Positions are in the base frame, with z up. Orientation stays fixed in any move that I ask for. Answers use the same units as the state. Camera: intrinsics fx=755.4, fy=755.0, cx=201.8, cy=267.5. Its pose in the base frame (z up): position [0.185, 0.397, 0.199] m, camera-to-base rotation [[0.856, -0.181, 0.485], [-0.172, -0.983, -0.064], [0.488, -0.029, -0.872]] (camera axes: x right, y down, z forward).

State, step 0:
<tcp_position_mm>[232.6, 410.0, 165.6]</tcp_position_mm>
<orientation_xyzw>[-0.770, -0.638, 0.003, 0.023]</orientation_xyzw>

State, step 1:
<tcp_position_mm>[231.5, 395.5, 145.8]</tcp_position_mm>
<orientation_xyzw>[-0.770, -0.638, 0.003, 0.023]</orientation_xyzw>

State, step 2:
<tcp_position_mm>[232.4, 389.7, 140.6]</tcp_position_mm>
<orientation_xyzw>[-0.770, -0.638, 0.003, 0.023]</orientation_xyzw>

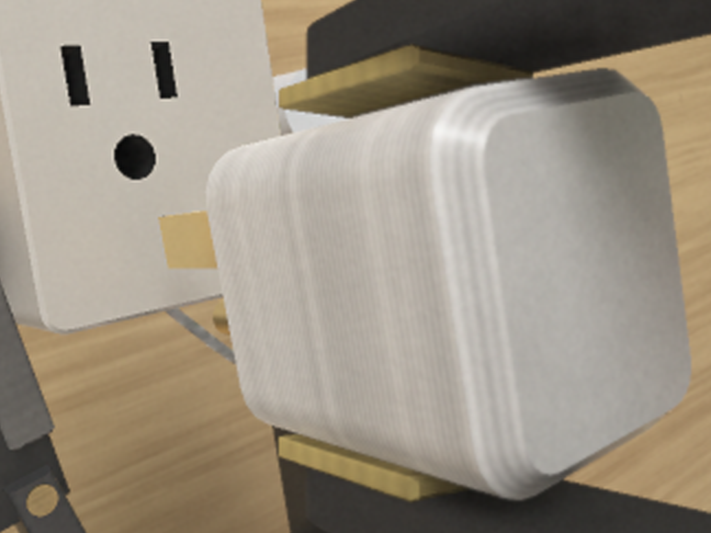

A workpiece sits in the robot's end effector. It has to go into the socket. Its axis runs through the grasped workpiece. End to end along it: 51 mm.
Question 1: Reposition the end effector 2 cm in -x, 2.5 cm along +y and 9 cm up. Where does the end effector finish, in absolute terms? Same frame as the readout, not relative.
[212.4, 414.7, 230.6]

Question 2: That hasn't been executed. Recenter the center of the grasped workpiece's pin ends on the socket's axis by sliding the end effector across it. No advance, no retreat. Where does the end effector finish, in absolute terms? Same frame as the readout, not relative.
[227.3, 411.7, 141.3]

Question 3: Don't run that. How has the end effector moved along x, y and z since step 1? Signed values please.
[0.9, -5.8, -5.2]
